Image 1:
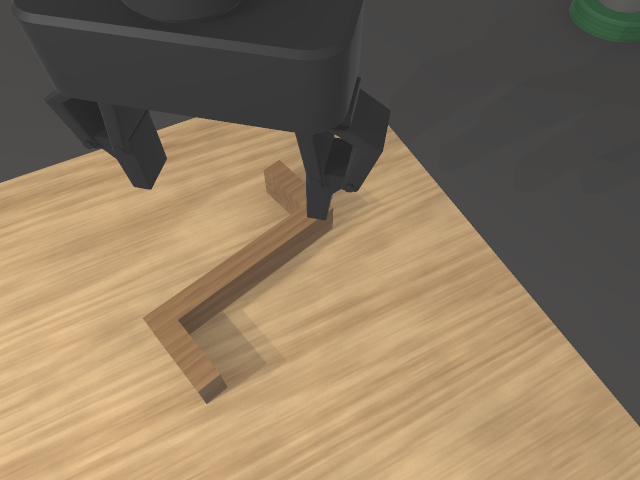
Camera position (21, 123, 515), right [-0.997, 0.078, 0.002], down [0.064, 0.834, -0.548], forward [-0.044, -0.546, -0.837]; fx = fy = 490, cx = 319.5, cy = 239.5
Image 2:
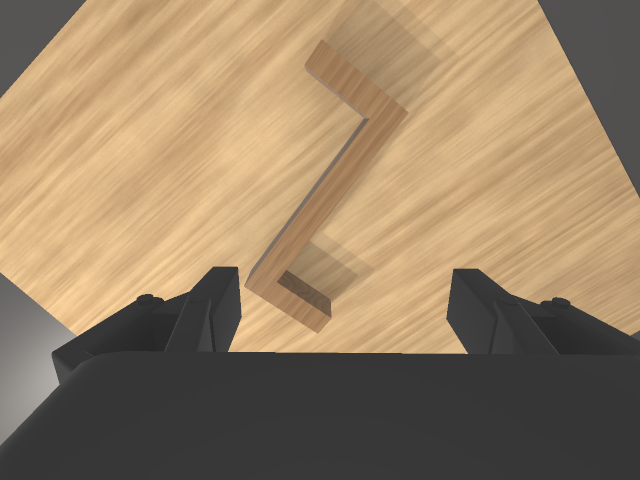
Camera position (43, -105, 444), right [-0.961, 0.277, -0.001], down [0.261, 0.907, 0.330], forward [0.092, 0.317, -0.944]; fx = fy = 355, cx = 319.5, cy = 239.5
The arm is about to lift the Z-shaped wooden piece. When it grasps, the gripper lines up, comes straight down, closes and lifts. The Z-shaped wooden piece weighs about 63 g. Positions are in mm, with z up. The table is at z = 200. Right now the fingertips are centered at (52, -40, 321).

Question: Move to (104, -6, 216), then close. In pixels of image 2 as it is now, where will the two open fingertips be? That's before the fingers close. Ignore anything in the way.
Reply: (218, 282) and (332, 283)

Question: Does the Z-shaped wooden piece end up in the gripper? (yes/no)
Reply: yes
